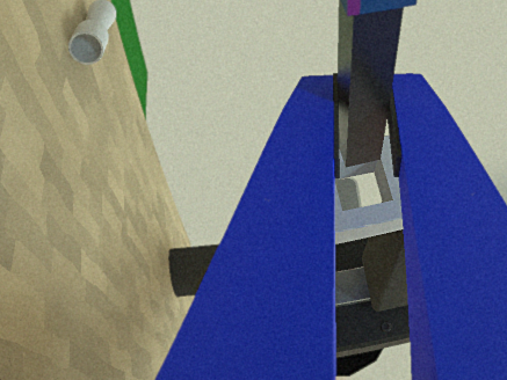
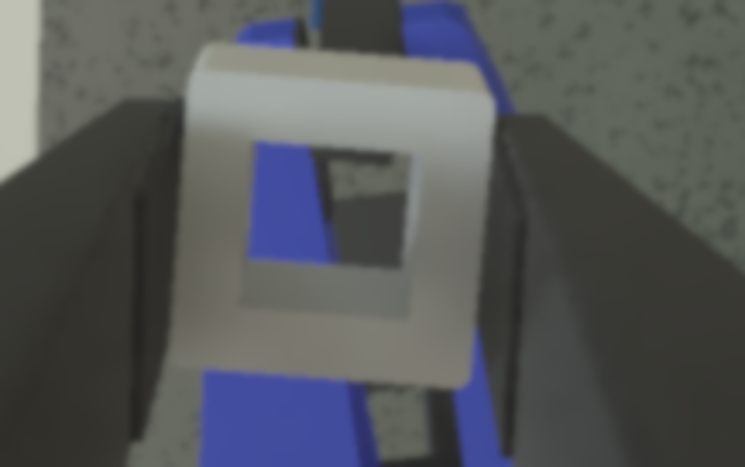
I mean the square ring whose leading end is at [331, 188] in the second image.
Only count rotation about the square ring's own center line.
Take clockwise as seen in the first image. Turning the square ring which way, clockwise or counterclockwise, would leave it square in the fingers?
clockwise
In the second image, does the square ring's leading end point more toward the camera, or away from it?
away
